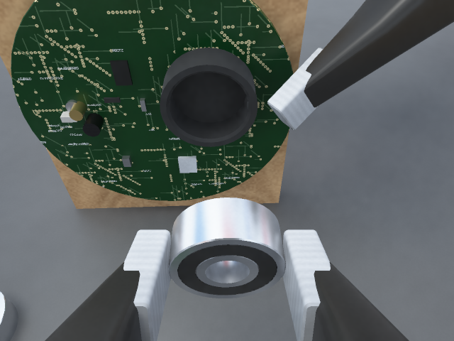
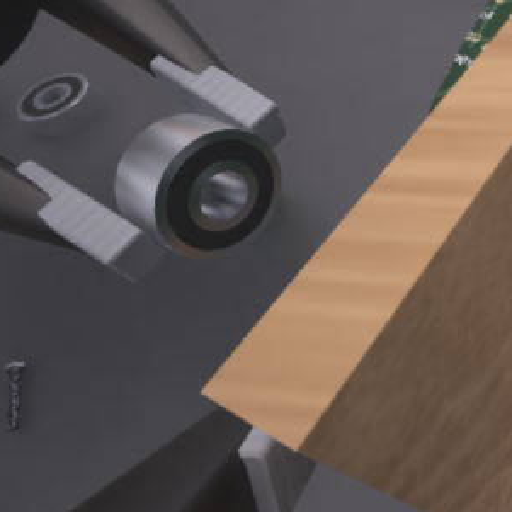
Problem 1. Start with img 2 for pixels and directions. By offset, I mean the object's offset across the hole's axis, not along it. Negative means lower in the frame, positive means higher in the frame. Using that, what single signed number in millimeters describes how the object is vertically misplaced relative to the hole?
-6.3 mm

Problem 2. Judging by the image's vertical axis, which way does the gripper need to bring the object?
Up

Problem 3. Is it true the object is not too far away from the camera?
No

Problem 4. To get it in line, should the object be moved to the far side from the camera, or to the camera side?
To the camera side, 1.8 mm.

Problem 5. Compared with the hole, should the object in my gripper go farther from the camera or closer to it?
It should go closer to the camera.
